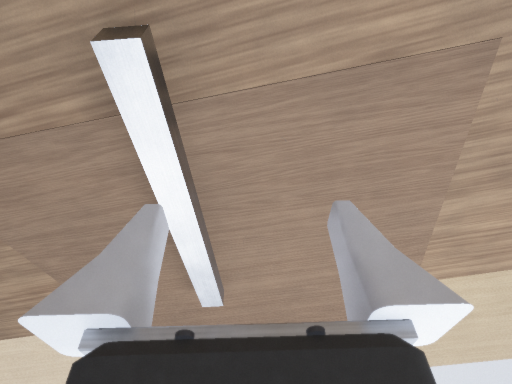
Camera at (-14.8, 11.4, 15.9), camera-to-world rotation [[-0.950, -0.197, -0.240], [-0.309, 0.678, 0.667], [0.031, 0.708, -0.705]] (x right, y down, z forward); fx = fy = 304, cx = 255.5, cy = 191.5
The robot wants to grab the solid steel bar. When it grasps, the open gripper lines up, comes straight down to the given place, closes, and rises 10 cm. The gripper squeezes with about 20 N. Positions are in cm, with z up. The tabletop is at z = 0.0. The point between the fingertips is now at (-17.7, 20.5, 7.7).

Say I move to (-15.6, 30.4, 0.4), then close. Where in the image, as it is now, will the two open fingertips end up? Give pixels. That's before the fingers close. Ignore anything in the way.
(139, 219) and (227, 217)

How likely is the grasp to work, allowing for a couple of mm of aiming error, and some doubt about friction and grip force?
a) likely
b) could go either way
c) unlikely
a

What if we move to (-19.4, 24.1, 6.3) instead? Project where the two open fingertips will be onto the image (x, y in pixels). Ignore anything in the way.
(194, 242) and (320, 239)

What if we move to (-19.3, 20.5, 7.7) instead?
(203, 223) and (362, 219)

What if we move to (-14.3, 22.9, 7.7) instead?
(80, 236) and (236, 232)

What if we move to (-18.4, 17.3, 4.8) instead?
(203, 117) and (366, 115)

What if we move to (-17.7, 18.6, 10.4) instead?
(156, 245) and (376, 240)

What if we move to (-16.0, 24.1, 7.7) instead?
(120, 256) and (262, 253)

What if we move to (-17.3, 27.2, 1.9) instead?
(163, 211) and (261, 209)
